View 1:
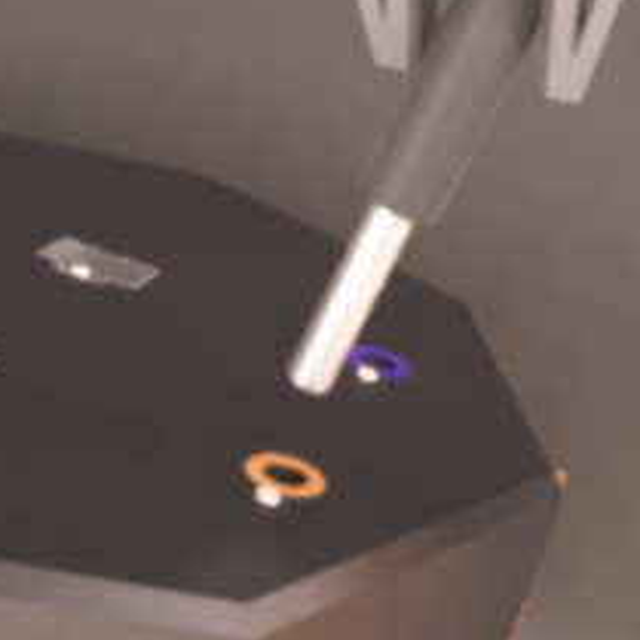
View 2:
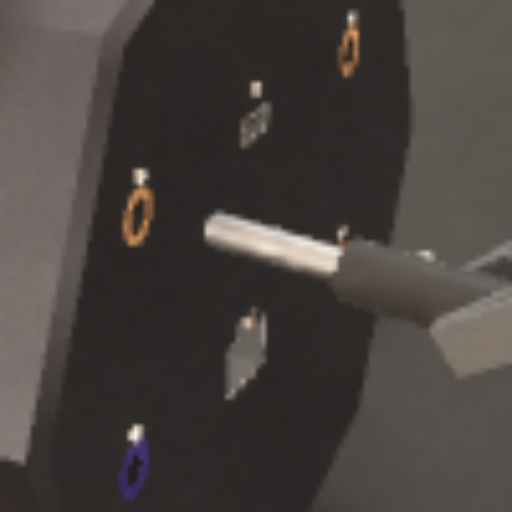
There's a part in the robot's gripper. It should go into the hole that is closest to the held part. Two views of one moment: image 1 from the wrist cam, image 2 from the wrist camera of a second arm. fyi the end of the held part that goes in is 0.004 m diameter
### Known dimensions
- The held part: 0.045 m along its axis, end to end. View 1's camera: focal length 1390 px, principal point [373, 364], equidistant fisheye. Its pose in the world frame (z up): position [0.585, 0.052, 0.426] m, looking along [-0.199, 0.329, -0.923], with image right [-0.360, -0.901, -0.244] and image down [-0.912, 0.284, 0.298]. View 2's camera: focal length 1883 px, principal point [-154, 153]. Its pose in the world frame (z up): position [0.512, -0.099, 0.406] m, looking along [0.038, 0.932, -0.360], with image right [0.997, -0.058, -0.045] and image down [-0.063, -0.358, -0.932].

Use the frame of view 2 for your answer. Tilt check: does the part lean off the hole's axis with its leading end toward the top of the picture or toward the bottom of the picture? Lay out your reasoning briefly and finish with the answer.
Leading end at [210, 227]
30 mm back along its center line: [453, 300]
If it were straight, that would be at [474, 281]
The difference has a component of 22.6 px toward the bottom of the picture
At about 9.54 px/mm, that's 22.6 / 9.54 = 2.4 mm
Its rear end leans asin(2.4 / 30) = 5° that way, so its leading end points toward the top of the picture
Answer: up

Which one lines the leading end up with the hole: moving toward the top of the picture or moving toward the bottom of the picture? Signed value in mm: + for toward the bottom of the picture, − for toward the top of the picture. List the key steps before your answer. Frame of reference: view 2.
Leading end at [210, 227], hole at [137, 216]
Gap along the axis ≈ 9.0 mm
Pushed straight in, it lands at [139, 212]
Its miss has a component of 3.8 px toward the top of the picture
Scale that way ≈ 8.55 px/mm
Offset = 3.8 / 8.55 = 0.4 mm
Answer: 0.4

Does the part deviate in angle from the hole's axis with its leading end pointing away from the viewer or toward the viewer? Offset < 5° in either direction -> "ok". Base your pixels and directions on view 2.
away
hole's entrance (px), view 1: [285, 475]
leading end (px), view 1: [306, 384]
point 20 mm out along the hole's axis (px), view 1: [343, 266]
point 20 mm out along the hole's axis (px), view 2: [301, 250]
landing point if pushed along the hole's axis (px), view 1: [280, 475]
